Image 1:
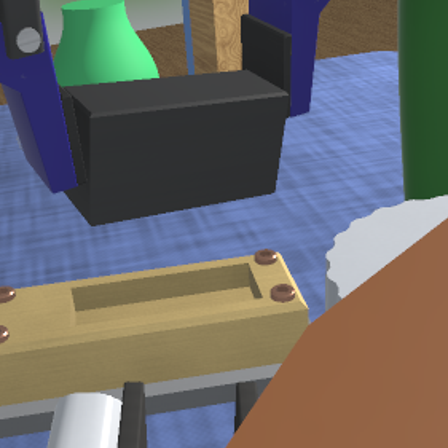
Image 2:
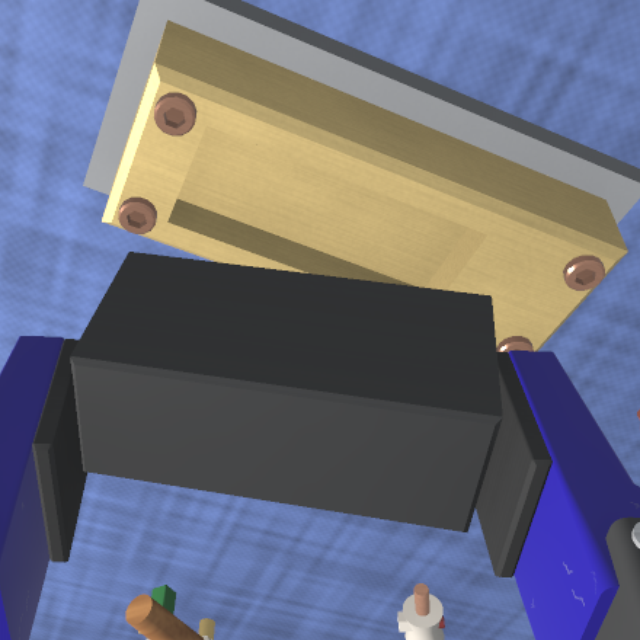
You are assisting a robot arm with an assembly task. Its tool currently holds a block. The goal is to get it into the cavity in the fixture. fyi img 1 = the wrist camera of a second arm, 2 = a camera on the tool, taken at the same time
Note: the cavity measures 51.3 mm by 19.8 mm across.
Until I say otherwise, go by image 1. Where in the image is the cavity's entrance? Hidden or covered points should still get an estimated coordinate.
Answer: (163, 293)
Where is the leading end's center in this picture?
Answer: (170, 194)
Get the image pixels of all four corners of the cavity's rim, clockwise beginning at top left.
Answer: (70, 288), (248, 262), (263, 298), (69, 326)
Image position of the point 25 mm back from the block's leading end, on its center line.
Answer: (176, 98)
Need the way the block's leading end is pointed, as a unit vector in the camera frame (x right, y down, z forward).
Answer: [-0.07, 0.84, 0.53]
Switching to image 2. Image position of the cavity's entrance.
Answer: (325, 228)
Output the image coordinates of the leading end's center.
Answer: (300, 327)
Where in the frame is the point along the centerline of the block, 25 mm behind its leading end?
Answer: (275, 438)
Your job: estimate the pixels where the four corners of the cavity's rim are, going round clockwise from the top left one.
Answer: (206, 125), (487, 235), (427, 316), (167, 222)
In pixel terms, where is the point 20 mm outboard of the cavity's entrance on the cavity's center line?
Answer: (326, 302)
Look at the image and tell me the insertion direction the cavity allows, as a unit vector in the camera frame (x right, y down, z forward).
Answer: [0.08, -0.71, 0.70]
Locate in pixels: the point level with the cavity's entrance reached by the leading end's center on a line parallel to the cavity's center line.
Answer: (302, 214)
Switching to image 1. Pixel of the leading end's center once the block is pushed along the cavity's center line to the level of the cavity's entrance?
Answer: (181, 292)
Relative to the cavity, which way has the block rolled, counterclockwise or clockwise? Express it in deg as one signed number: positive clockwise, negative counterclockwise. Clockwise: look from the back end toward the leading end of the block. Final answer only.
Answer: -20
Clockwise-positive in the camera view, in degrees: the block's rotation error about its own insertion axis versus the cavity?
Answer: -20°
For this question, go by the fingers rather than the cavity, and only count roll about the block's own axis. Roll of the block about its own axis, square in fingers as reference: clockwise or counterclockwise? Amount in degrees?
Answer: clockwise, 1°
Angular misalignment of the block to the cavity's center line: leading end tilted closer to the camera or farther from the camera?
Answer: farther
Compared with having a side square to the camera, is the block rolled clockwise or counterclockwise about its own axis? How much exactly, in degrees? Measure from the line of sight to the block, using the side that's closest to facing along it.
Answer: counterclockwise, 28°
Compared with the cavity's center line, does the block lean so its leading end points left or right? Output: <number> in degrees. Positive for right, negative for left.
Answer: -9
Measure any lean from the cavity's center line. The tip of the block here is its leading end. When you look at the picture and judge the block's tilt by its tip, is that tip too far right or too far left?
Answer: The tip is too far left.
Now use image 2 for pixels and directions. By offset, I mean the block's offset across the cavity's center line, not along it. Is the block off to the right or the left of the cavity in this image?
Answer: The left
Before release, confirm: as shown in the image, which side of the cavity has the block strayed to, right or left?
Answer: Left
